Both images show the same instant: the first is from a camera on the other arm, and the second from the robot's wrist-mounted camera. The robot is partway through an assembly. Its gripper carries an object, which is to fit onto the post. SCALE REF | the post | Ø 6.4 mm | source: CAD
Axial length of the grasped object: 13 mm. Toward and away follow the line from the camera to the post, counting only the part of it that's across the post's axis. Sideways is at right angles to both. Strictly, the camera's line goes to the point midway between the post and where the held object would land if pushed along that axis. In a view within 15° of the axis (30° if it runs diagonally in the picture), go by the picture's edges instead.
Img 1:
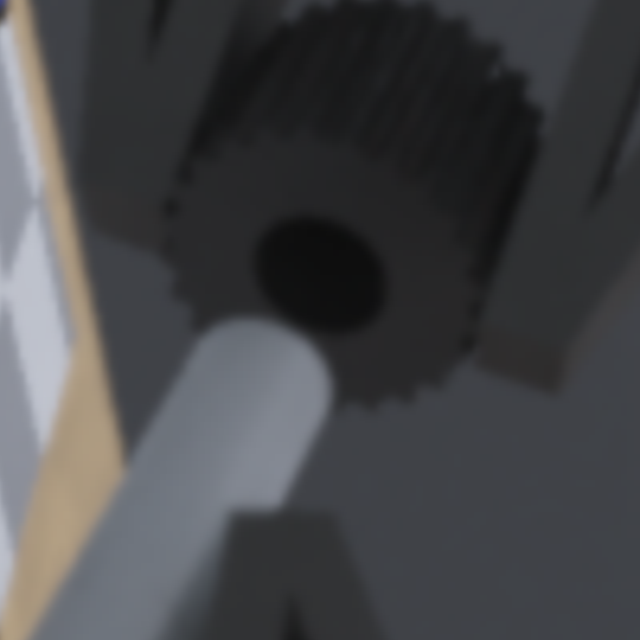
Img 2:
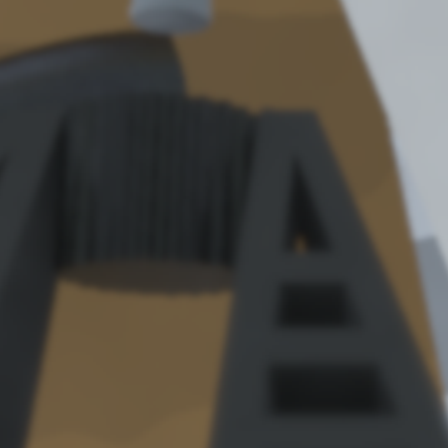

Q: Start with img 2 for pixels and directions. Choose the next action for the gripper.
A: It's lined up and straight, so push it straight on.
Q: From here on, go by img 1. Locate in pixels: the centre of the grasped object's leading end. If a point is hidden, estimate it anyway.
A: (320, 276)
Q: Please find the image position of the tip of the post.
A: (262, 379)
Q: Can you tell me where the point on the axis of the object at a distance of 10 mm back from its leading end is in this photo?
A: (380, 164)
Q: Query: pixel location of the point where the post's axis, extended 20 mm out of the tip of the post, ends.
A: (389, 149)
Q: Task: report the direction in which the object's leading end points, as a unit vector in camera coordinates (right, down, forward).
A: [-0.24, 0.64, -0.73]
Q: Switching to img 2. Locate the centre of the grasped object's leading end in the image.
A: (165, 120)
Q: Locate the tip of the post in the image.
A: (170, 21)
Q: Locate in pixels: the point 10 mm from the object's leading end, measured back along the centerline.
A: (160, 241)
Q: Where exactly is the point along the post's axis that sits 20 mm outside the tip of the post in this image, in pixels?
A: (159, 260)
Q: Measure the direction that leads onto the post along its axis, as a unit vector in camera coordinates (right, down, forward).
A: [0.01, -0.97, 0.23]
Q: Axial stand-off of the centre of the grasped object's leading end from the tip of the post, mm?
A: 8.5 mm
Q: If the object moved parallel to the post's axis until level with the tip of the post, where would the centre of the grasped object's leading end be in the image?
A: (170, 21)
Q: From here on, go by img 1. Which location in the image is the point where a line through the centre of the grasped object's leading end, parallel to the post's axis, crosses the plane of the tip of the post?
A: (263, 379)
